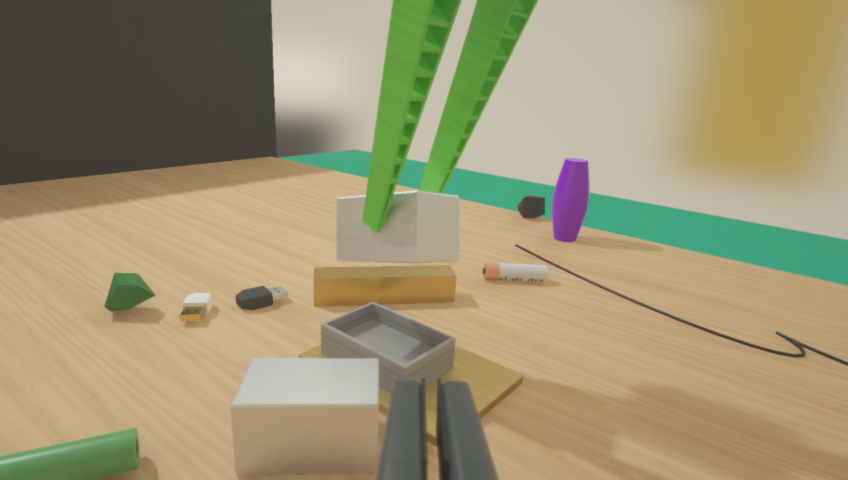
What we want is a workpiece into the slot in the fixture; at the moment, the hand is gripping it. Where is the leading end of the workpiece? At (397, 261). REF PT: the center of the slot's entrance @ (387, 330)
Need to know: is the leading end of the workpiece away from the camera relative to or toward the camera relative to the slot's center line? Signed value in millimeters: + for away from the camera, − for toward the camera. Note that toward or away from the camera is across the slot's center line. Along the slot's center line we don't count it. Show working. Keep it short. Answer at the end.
Leading end at (397, 261), slot at (387, 330)
Gap along the axis ≈ 38.5 mm
Pushed straight in, it lands at (394, 327)
Its miss has a component of 3.4 px away from the camera
Scale that way ≈ 0.89 px/mm
Offset = 3.4 / 0.89 = 3.8 mm
Answer: 3.8
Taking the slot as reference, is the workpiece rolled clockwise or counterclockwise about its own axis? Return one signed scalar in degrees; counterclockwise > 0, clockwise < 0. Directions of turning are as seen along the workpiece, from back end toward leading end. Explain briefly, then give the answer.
Across its leading end, its midline runs from (360, 260) to (438, 262)
Matched to the slot, that would run from (360, 260) to (438, 262)
So it's rolled about 0°
Answer: 0
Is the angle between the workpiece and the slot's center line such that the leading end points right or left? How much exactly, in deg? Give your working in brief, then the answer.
Leading end at (397, 261)
30 mm back along its center line: (396, 203)
If it were straight, that would be at (399, 205)
The difference has a component of 2.4 px left
At about 1.95 px/mm, that's 2.4 / 1.95 = 1.2 mm
Its back end leans asin(1.2 / 30) = 2° that way, so its leading end points right
Answer: Right, 2°
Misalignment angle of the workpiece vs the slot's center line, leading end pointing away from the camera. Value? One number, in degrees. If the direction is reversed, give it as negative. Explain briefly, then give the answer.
If it were straight, the workpiece would be seen about 69° from end-on
It's seen about 88° from end-on
Its back end leans 88 - 69 = 19° away from the camera, so its leading end points toward the camera
Answer: -19
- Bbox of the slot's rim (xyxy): [325, 303, 450, 364]
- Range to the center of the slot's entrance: 27.6 cm
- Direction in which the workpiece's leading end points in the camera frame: [0.00, 1.00, -0.01]
